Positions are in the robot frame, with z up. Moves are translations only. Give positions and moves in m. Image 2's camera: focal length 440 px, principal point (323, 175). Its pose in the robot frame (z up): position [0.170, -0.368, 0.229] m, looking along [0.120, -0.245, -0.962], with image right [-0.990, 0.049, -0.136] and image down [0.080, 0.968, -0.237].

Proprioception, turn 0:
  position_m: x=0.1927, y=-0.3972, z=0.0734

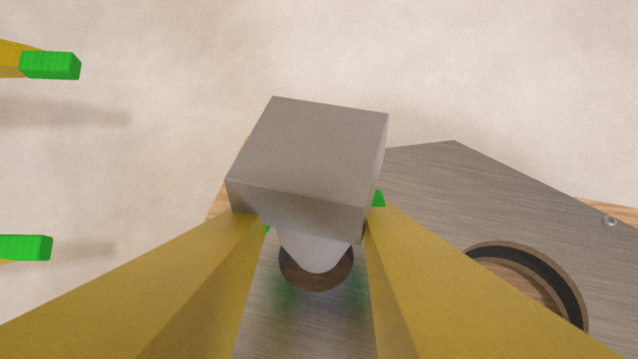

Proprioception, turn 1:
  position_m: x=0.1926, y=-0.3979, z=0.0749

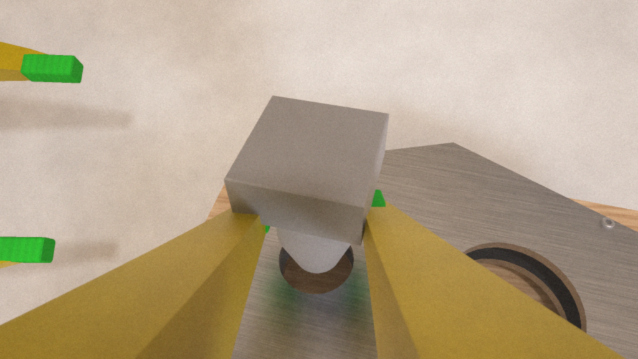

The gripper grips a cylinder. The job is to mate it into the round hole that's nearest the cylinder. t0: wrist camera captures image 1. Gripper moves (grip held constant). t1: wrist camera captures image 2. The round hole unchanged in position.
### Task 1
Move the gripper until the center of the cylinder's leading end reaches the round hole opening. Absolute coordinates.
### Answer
x=0.1935, y=-0.3962, z=0.0728
